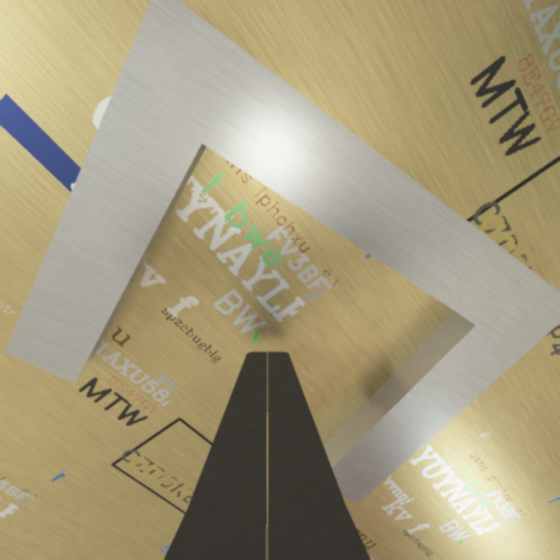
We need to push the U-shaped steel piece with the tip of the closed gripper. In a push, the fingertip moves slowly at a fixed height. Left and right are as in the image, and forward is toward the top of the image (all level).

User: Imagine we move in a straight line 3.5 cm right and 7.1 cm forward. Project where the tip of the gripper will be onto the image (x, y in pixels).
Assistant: (404, 116)

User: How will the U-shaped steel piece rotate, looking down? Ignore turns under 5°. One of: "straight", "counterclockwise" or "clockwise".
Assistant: straight

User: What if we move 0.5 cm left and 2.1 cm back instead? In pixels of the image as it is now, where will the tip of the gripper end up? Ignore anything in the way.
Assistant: (253, 406)
